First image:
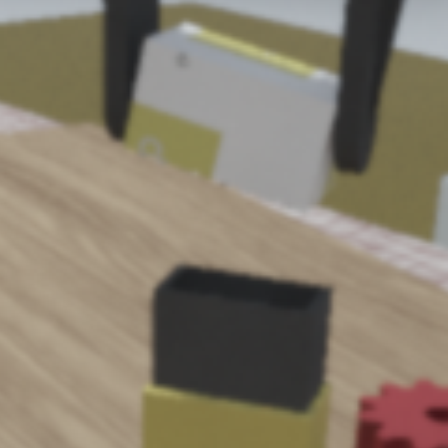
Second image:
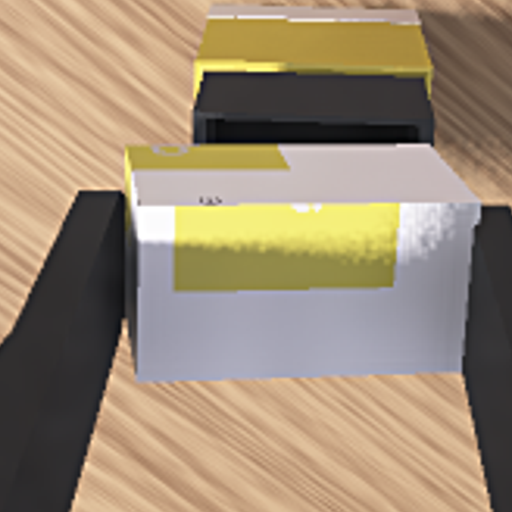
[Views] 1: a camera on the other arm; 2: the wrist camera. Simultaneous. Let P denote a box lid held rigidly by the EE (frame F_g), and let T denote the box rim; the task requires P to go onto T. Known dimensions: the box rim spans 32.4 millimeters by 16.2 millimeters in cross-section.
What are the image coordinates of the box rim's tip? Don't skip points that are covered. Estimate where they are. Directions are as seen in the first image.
(244, 287)
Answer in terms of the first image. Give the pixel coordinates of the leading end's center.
(230, 169)
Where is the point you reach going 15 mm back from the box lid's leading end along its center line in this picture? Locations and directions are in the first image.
(249, 92)
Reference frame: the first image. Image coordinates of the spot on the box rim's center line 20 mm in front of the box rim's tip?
(249, 187)
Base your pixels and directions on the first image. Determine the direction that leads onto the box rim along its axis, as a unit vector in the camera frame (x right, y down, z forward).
[-0.06, 0.88, 0.48]
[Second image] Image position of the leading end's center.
(275, 223)
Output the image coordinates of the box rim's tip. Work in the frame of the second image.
(311, 172)
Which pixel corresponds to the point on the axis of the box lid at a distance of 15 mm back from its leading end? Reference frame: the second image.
(298, 272)
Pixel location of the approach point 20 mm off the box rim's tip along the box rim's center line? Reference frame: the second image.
(311, 227)
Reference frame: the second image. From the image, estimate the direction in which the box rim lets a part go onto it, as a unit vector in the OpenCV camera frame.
[0.04, -0.36, 0.93]
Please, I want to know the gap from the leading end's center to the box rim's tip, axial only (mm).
22.6
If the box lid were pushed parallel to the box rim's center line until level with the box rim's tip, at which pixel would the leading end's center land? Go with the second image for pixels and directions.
(279, 162)
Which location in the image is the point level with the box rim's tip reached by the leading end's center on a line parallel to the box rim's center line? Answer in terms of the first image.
(225, 281)
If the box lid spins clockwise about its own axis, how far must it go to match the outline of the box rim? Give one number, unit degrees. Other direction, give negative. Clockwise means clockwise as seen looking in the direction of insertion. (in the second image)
-1
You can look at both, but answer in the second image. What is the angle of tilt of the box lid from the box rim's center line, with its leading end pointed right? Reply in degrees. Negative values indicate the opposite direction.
-11
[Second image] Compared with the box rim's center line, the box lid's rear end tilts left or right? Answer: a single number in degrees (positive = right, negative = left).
11
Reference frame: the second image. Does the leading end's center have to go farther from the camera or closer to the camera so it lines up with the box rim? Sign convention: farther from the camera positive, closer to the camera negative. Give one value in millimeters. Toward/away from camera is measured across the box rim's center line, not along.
1.4
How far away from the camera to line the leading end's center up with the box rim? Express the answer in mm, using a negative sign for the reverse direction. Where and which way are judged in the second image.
1.4
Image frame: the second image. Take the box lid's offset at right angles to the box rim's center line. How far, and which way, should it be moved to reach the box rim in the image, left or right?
4.4 mm right
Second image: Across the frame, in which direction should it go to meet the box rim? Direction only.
right
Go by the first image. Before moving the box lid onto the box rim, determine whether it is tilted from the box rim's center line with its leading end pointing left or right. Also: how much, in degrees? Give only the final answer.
11° left
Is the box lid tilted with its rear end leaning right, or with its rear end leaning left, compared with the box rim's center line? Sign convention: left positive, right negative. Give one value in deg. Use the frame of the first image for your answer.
-11
